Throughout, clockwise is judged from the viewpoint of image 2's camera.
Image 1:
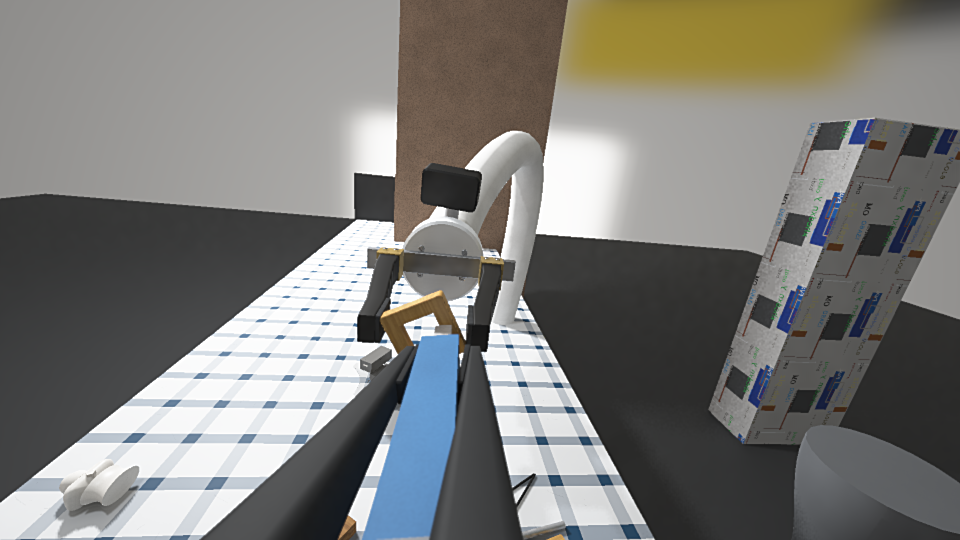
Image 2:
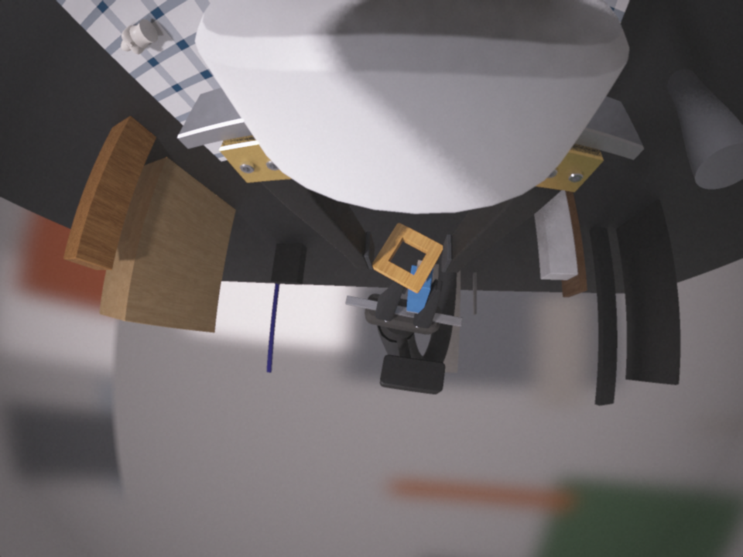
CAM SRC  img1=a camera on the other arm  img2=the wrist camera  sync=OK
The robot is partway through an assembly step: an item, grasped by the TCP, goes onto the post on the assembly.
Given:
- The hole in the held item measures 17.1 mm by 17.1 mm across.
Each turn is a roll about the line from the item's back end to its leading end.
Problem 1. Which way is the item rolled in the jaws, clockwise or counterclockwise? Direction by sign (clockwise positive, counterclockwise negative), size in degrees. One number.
+28

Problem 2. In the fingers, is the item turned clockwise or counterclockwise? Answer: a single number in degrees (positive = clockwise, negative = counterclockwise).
+28
